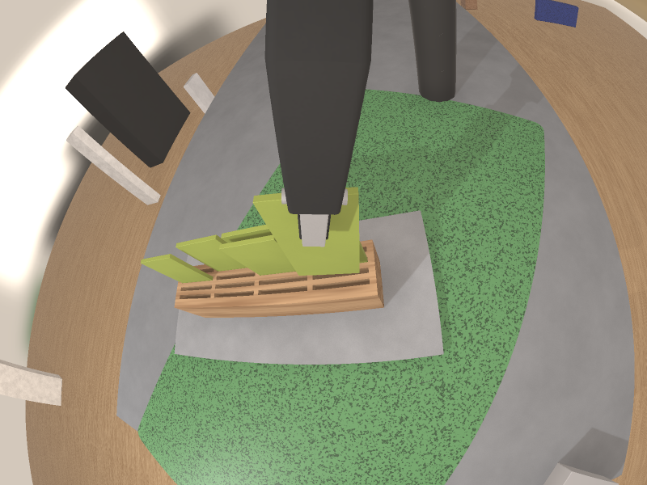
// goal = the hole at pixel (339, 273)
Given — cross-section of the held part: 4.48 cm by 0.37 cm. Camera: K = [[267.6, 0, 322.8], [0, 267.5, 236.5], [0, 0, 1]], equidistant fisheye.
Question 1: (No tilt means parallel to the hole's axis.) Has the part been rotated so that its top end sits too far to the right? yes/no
yes
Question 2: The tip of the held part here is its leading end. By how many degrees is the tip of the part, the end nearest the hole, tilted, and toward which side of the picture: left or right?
11° to the left
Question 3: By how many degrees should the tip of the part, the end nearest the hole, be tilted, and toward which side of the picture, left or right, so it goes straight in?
11° to the right
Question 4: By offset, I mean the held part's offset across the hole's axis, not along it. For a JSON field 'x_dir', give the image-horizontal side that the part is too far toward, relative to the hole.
left
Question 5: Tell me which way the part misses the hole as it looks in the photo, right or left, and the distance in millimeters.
Left, 5.0 millimeters
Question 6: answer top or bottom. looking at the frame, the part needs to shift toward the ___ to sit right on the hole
top
